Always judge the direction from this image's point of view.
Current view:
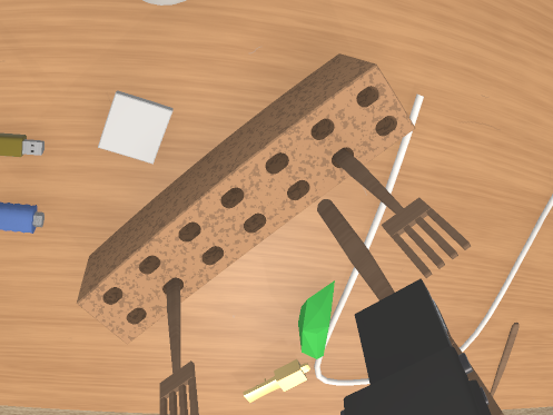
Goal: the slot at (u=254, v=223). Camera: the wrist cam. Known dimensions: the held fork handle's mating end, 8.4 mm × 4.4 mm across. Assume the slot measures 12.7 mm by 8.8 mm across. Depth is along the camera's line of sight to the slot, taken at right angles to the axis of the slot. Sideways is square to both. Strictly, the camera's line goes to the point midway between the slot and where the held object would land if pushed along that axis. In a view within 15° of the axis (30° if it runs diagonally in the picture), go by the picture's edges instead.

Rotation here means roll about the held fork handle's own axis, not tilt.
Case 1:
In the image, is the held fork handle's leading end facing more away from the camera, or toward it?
Away
